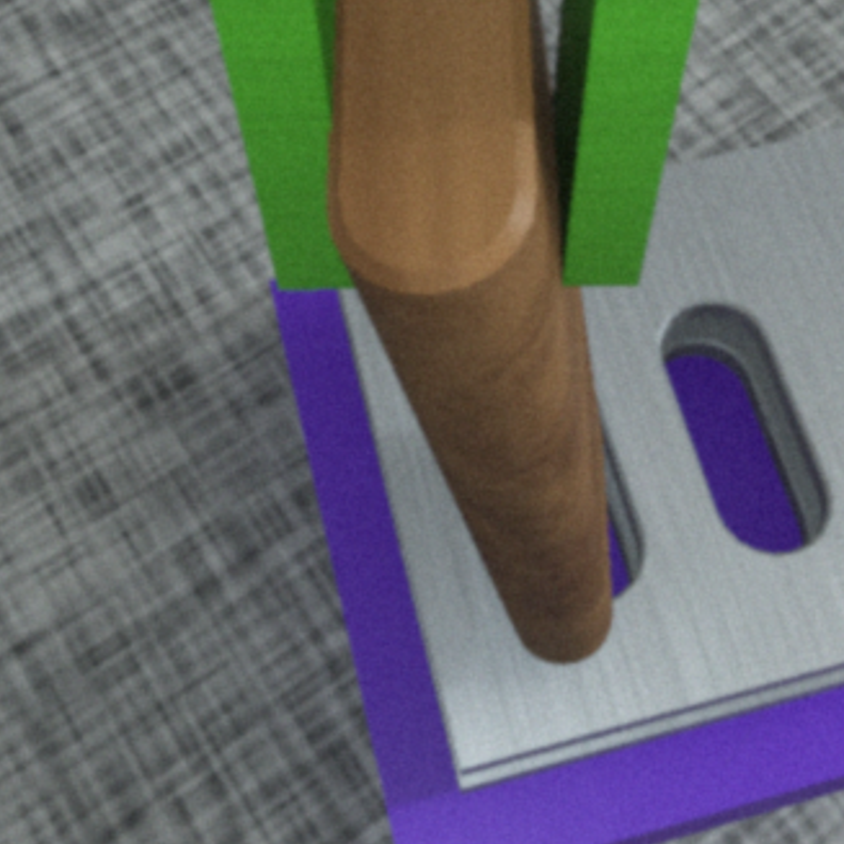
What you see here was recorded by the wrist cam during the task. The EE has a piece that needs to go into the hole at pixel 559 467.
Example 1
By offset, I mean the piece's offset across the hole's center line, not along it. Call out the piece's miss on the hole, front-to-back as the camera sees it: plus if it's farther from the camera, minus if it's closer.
-13 mm

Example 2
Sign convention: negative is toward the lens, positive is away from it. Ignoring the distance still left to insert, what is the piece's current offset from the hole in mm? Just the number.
-13

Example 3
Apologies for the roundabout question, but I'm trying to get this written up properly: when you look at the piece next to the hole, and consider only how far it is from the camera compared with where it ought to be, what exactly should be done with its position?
Move it farther from the camera

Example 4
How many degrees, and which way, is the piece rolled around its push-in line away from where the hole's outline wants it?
14° clockwise.

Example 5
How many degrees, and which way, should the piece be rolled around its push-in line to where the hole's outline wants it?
14° counterclockwise.

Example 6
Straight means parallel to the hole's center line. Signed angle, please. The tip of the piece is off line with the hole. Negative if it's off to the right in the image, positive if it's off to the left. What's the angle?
-7°

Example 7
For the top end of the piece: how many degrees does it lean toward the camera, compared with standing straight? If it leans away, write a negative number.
+4°

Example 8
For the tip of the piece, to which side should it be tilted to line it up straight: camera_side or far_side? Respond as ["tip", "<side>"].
["tip", "camera_side"]
